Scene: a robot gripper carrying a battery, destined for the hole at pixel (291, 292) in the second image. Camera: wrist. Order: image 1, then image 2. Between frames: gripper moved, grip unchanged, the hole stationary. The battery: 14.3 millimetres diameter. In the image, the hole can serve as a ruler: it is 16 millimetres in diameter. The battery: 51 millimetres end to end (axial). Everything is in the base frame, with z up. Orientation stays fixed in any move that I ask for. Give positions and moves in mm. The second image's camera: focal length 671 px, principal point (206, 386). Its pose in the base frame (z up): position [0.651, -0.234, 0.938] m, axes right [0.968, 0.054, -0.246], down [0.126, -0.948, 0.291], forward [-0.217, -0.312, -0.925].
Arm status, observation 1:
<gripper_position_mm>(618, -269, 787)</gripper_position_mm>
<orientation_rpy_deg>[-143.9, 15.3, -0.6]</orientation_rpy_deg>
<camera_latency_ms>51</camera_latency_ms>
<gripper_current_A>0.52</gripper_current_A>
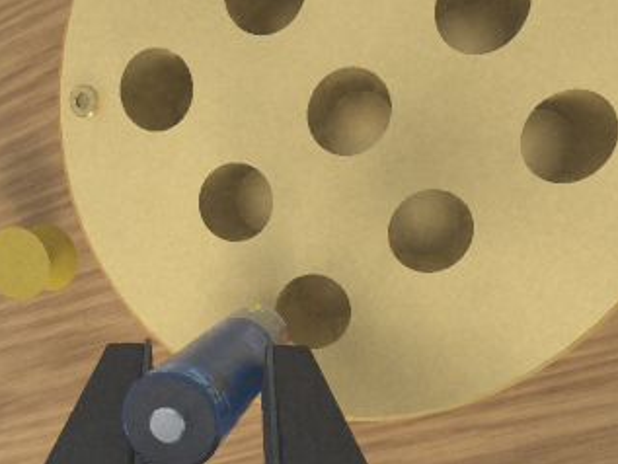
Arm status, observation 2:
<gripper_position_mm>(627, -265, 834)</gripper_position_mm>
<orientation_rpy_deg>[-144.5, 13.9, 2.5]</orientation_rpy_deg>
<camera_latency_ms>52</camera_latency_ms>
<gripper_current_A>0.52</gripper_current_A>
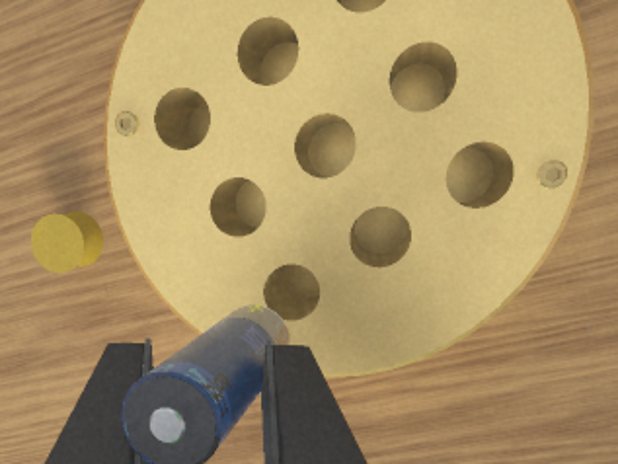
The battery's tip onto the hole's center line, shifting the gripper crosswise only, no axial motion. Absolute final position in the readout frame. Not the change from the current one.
(627, -265, 834)
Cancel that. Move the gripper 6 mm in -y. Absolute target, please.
(627, -271, 834)
